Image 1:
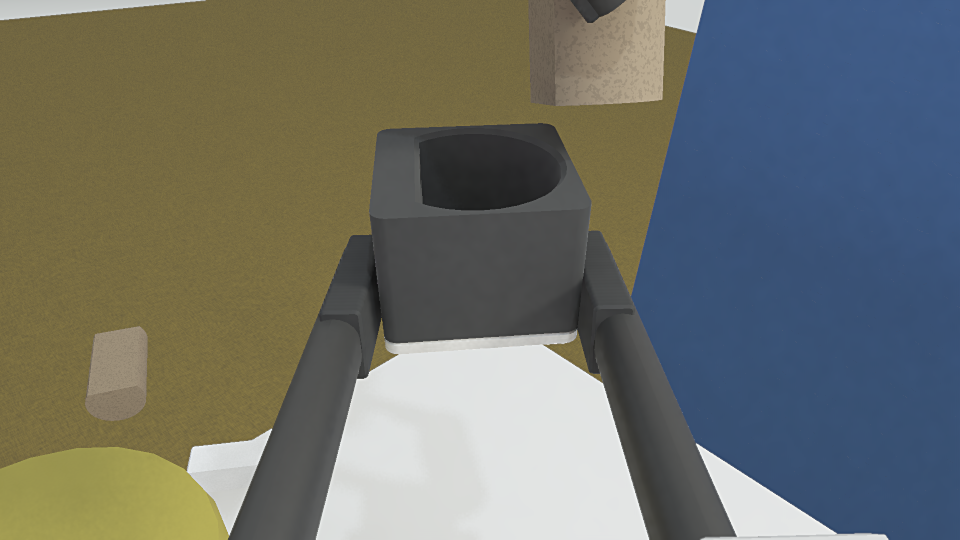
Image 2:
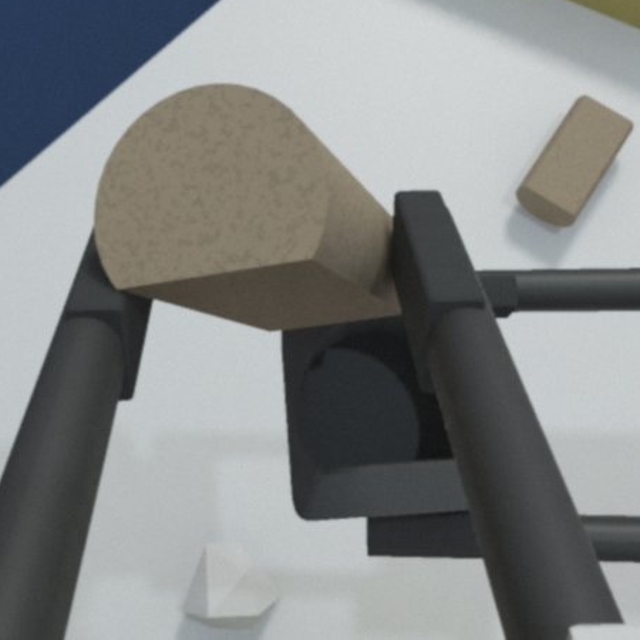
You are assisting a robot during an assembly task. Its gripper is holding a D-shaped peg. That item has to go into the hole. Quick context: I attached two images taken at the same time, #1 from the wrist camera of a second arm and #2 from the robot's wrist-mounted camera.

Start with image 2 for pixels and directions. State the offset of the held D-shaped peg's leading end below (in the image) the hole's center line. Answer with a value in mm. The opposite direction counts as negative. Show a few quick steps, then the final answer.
Tip at x=330, y=275, hole at x=392, y=405
Gap along the axis ≈ 8.3 mm
Pushed straight in, it lands at x=328, y=283
Its miss has a component of 121.6 px up in the image
Scale that way ≈ 5.21 px/mm
Offset = 121.6 / 5.21 = 23.3 mm
Answer: -23.3
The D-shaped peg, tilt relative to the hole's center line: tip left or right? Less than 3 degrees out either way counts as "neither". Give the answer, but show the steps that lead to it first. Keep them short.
Tip at x=330, y=275
50 mm back along its center line: x=231, y=218
If it were straight, that would be at x=352, y=199
The difference has a component of 121.3 px left
At about 7.58 px/mm, that's 121.3 / 7.58 = 16.0 mm
Its back end leans asin(16.0 / 50) = 19° that way, so its tip points right
Answer: right
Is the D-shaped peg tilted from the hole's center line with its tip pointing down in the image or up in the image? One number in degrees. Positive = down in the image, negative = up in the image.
-2
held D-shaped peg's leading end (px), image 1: x=584, y=102
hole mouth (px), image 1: x=473, y=164
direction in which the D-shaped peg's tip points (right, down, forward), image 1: [0.04, 0.96, 0.28]
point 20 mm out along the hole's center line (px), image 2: x=406, y=398
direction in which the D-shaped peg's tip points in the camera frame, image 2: [0.32, 0.18, 0.93]
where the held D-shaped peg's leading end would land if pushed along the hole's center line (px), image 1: x=580, y=139
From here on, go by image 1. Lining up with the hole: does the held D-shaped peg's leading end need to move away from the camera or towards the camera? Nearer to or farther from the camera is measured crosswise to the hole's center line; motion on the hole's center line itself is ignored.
towards
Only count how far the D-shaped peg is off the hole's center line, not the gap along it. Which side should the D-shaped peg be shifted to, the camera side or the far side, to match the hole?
The camera side, 14.2 mm.
